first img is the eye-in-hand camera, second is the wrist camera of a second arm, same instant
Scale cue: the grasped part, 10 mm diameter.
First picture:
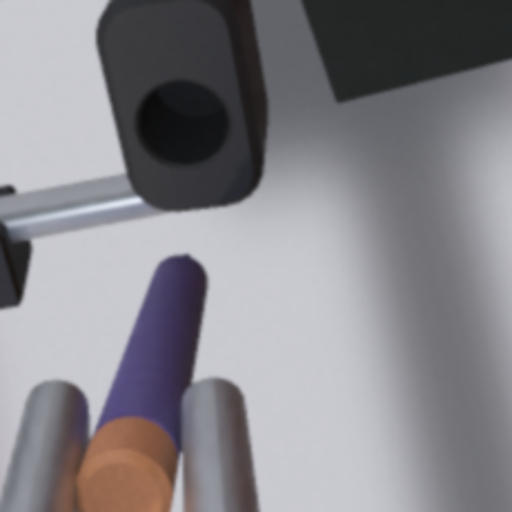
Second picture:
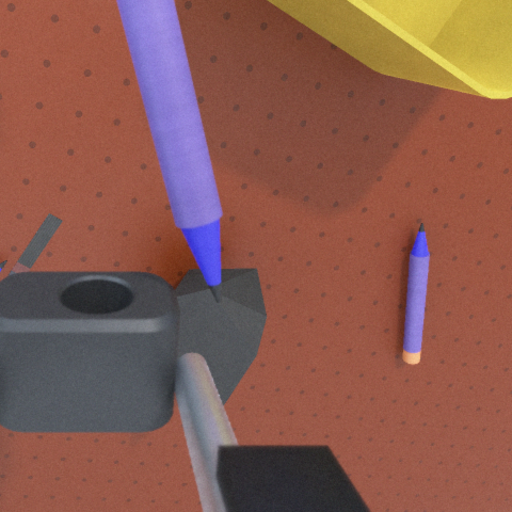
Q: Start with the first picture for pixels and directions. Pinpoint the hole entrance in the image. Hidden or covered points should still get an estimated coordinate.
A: [183, 125]
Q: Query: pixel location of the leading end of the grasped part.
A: [187, 255]
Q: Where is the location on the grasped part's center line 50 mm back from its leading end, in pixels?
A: [166, 334]
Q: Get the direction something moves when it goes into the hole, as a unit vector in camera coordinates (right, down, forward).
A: [0.12, -0.43, 0.89]
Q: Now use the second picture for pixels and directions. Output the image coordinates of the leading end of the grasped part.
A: [219, 302]
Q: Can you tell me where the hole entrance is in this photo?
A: [97, 293]
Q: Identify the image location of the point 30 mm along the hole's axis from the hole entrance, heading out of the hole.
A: [95, 166]
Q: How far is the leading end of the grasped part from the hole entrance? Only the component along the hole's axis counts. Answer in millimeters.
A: 0.3 mm
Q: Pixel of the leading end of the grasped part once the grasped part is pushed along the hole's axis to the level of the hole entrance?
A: [218, 303]
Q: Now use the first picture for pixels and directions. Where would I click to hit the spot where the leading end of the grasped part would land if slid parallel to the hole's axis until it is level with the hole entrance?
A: [187, 254]
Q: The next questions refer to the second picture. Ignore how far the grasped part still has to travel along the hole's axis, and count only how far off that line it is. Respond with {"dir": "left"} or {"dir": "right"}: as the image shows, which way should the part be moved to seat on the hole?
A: {"dir": "left"}
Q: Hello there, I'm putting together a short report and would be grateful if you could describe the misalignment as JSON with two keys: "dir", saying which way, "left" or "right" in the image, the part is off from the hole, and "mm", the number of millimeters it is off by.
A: {"dir": "right", "mm": 27.7}
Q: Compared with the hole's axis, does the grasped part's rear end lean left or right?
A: left
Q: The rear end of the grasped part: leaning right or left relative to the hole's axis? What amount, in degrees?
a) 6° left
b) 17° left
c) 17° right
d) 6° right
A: b
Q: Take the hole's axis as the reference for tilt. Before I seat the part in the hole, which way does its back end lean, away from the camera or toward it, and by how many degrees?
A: Away from the camera, by 3 degrees.
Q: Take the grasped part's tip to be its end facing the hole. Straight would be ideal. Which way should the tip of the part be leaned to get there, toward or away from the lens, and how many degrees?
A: Away from the lens, 3°
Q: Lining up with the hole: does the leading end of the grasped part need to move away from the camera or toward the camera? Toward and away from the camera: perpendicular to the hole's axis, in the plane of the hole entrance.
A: away
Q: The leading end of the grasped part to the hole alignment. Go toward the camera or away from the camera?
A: away
